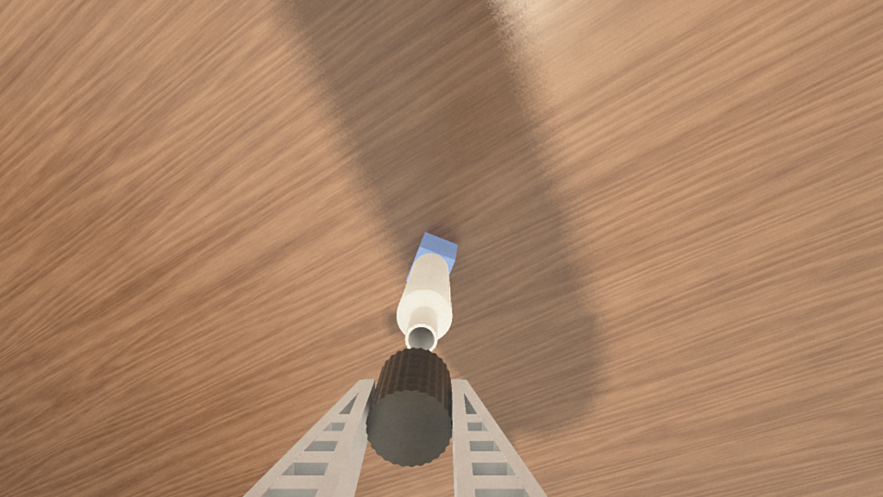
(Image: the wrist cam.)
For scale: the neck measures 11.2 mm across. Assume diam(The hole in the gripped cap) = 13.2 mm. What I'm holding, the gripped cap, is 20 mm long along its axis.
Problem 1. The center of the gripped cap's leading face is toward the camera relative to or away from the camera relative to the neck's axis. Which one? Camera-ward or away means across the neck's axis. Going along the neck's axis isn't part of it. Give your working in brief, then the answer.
Leading end at (415, 380), neck at (421, 339)
Gap along the axis ≈ 31.4 mm
Pushed straight on, it lands at (421, 335)
Its miss has a component of 3.9 px toward the camera
Scale that way ≈ 2.78 px/mm
Offset = 3.9 / 2.78 = 1.4 mm
Answer: toward
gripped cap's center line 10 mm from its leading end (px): (412, 402)
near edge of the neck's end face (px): (423, 324)
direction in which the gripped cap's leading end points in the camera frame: [0.00, -0.21, 0.98]
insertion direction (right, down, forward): [0.00, -0.15, 0.99]
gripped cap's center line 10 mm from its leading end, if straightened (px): (412, 400)
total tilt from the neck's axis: 3°
